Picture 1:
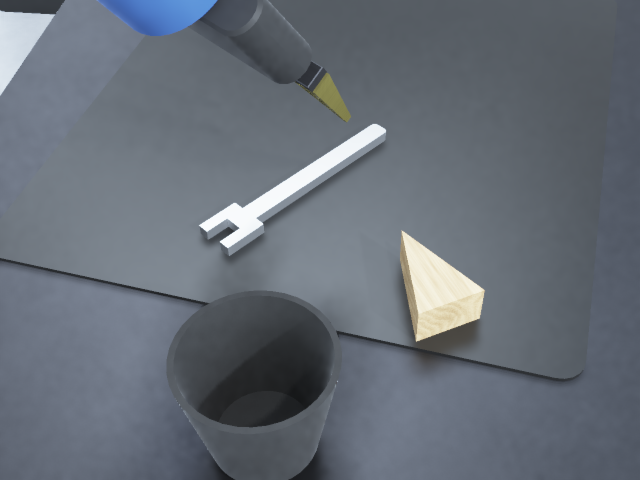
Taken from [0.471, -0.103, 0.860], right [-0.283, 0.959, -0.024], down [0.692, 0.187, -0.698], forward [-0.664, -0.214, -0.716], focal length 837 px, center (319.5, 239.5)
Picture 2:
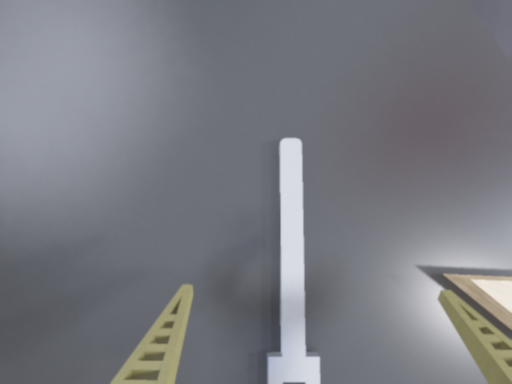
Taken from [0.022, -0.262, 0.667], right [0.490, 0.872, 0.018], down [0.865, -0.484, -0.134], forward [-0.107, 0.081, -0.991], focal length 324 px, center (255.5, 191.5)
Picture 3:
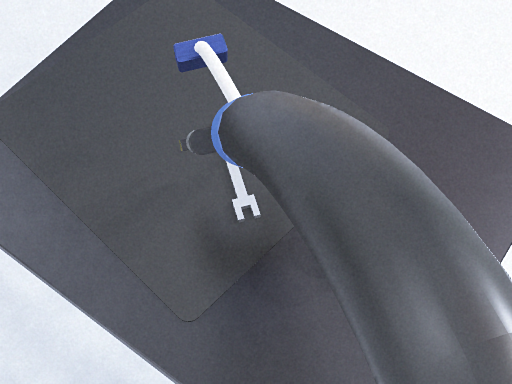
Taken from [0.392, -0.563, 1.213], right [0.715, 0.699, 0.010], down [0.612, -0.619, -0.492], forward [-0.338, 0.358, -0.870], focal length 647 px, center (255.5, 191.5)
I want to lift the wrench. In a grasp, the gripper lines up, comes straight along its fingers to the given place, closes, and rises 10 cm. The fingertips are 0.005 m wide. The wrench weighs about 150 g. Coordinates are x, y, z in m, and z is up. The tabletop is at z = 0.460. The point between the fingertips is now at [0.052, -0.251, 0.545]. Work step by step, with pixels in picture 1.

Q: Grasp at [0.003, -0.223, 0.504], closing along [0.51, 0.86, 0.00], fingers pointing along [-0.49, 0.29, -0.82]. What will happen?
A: Open fingertips: [313, 75] and [403, 129]
Their height above the table: 0.044 m
Way in: clear.
Between the pads: nothing. They close 0.042 m short of it.
Answer: The fingers miss it, and close on air.
